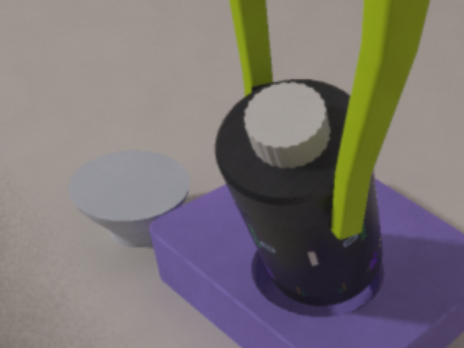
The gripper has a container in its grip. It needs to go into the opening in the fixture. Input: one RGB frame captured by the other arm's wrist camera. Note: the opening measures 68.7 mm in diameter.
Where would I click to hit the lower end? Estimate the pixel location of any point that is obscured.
[324, 255]
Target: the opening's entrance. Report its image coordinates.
[318, 267]
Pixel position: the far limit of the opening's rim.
[320, 227]
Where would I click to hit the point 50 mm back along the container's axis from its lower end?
[309, 200]
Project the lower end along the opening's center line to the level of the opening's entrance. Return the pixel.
[324, 270]
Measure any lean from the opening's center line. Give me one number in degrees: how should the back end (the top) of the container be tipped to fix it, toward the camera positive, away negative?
-18°
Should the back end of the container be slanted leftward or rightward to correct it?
It should be slanted rightward.
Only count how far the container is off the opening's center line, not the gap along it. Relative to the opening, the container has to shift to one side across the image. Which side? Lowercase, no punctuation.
left
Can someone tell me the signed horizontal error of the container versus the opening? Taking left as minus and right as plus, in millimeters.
+3 mm
